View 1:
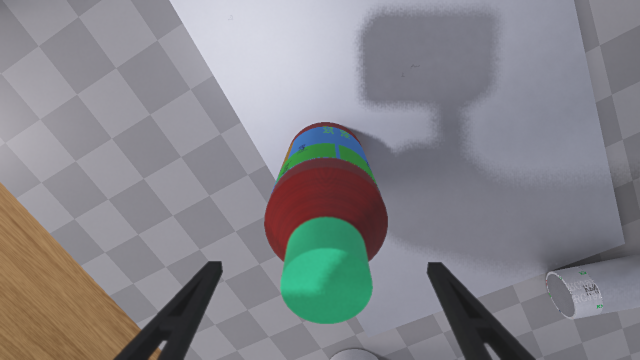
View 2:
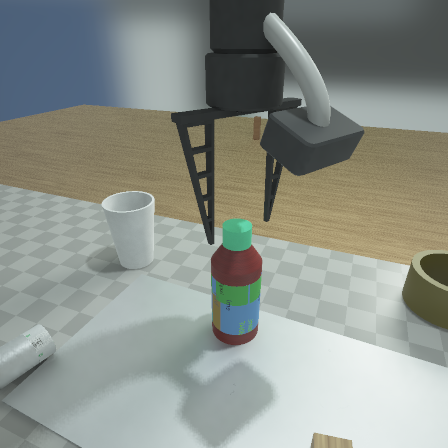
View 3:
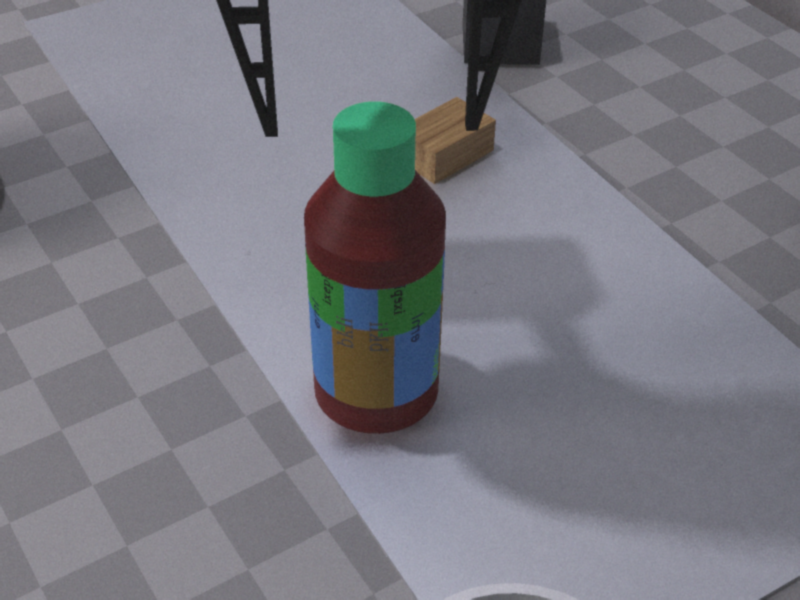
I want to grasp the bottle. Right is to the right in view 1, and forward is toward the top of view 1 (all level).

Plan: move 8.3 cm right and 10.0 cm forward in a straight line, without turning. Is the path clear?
Yes.
